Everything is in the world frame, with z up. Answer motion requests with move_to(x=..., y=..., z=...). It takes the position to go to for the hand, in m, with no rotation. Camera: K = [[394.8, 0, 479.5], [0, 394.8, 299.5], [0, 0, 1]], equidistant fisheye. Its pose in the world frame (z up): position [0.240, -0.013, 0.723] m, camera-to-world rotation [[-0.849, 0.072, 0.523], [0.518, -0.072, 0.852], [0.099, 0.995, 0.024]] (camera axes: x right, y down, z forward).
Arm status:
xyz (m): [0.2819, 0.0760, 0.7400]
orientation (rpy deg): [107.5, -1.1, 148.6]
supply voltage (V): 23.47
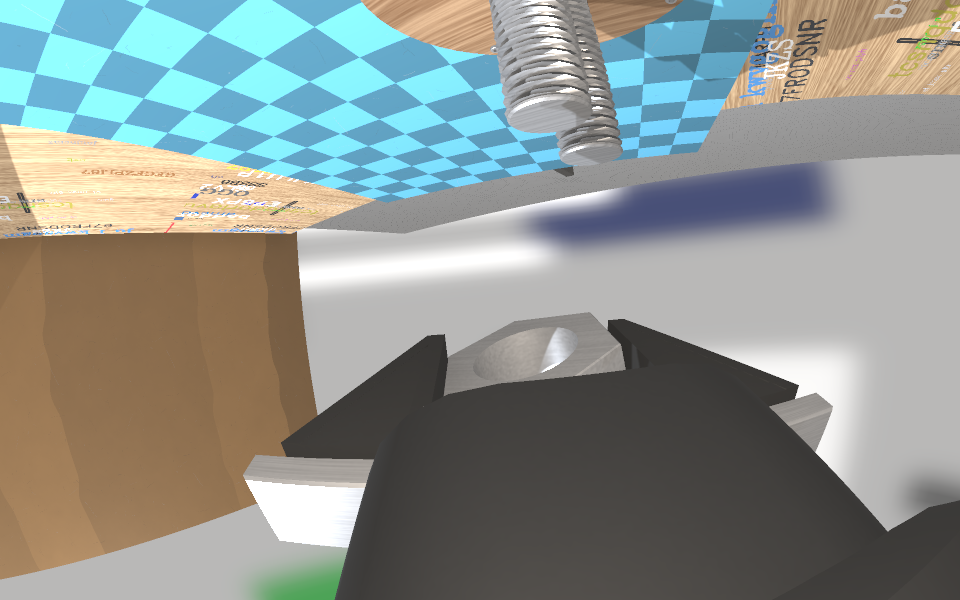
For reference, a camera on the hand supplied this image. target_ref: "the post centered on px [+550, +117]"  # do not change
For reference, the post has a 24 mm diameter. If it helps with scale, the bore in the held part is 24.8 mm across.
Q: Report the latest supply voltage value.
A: 23.47 V

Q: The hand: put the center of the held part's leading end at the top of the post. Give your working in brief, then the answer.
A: Now at [0.2819, 0.0760, 0.7400]
Move by [-0.0079, 0.0145, -0.0585]
x: 0.2819 - 0.0079 = 0.2740
y: 0.0760 + 0.0145 = 0.0905
z: 0.7400 - 0.0585 = 0.6815
So: move_to(x=0.2740, y=0.0905, z=0.6815)
